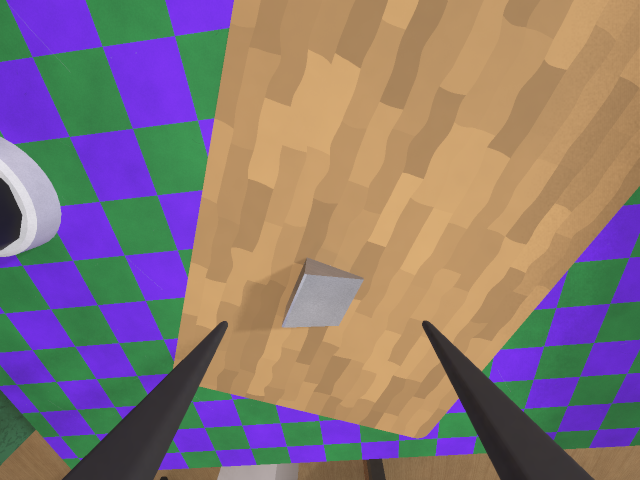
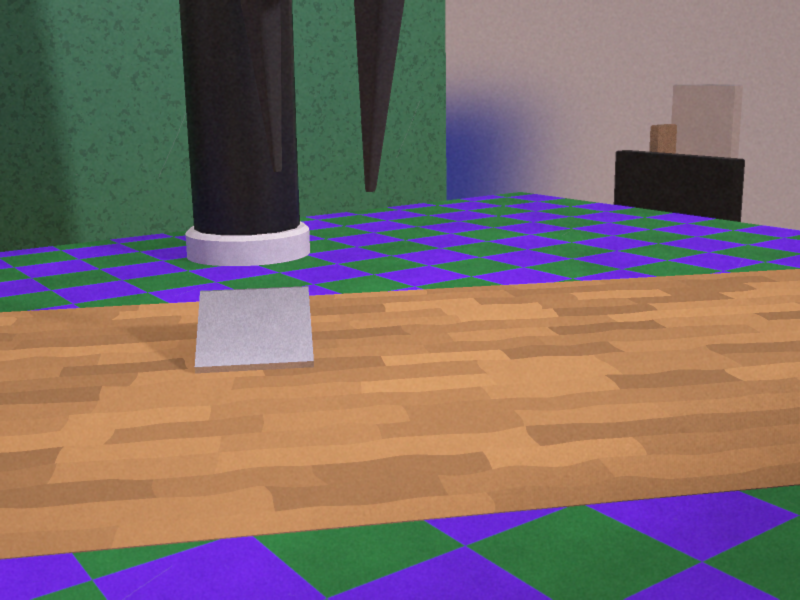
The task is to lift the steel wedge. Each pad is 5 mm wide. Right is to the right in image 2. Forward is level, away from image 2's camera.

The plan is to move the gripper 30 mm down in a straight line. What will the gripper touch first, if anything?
Nothing
